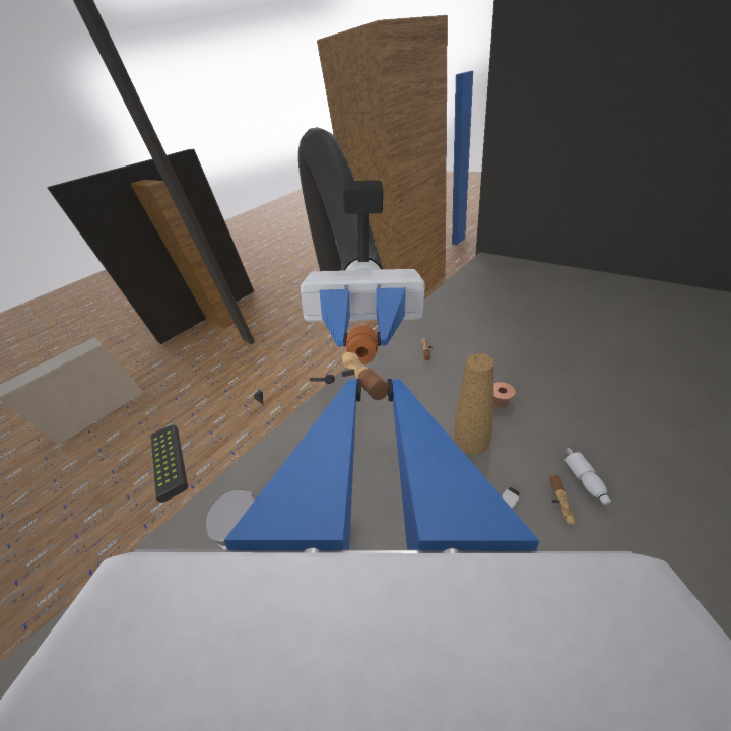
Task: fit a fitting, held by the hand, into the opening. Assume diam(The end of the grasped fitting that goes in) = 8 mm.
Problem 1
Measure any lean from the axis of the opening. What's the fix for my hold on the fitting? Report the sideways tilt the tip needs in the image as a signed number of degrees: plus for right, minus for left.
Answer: 22°

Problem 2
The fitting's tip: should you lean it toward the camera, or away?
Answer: toward

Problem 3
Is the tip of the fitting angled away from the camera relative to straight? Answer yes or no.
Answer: yes

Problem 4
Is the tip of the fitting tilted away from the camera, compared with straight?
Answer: Yes

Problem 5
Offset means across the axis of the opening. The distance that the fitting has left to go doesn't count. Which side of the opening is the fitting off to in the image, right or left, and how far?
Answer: Left, 10.2 mm

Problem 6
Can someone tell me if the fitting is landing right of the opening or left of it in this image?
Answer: It's landing left of it.
